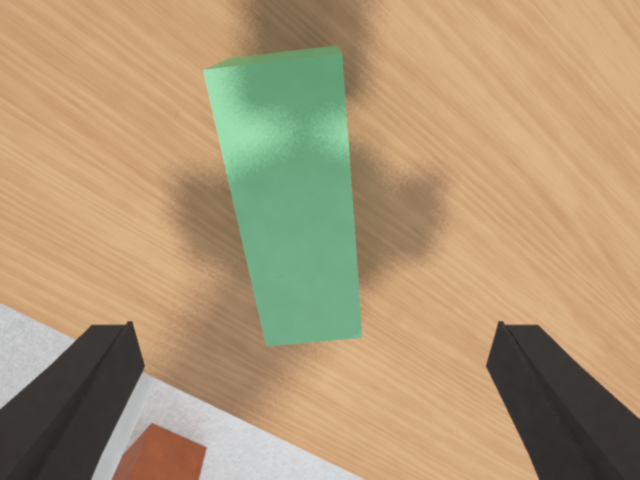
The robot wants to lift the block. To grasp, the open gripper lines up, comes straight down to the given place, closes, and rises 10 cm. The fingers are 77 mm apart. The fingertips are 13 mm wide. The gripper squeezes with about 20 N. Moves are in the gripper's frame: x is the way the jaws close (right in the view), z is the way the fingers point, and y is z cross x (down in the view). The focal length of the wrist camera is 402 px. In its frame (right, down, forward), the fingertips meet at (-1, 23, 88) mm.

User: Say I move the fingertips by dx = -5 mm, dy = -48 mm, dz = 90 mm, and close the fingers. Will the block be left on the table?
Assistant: No

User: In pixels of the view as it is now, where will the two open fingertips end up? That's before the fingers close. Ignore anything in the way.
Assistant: (193, 62) and (409, 63)
